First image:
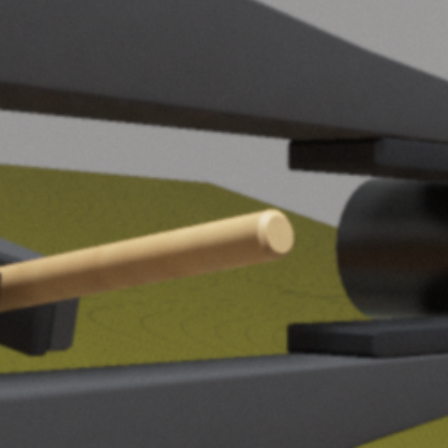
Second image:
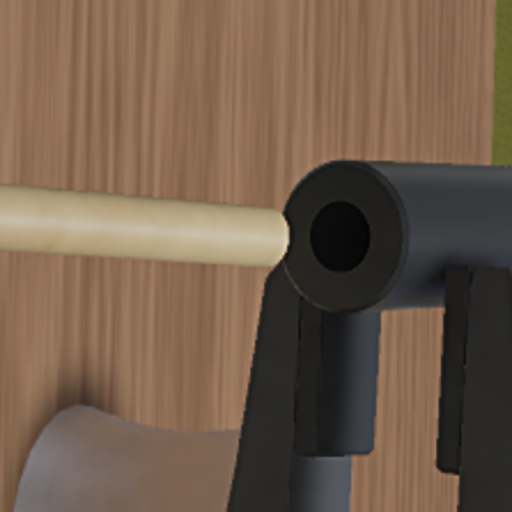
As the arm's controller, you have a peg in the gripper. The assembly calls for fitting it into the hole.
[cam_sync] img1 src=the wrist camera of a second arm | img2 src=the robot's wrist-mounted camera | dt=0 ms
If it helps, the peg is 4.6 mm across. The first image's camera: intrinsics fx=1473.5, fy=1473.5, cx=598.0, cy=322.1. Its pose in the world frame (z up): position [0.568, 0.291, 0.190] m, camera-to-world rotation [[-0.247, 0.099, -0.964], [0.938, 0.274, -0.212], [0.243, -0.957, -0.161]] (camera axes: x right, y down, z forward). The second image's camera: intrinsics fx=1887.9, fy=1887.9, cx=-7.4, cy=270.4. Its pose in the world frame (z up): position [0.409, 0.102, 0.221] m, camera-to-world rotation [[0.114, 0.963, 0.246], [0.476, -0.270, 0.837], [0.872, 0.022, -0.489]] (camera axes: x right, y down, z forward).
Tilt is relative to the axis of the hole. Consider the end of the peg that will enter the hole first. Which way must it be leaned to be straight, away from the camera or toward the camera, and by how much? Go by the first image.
Away from the camera, 3°

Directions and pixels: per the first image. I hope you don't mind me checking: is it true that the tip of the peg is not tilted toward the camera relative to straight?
No

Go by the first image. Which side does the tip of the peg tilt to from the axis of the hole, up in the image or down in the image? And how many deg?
9° up

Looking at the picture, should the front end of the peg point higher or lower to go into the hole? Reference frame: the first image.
lower
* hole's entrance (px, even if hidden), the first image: (376, 248)
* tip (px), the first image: (279, 233)
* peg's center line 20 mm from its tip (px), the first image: (131, 263)
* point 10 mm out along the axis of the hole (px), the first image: (287, 247)
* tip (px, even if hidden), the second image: (271, 237)
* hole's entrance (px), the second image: (339, 236)
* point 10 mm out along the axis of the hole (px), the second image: (266, 237)
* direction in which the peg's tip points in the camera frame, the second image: [0.80, 0.04, 0.60]
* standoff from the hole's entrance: 11.0 mm
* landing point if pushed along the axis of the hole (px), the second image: (352, 236)
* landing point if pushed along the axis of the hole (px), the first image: (377, 235)
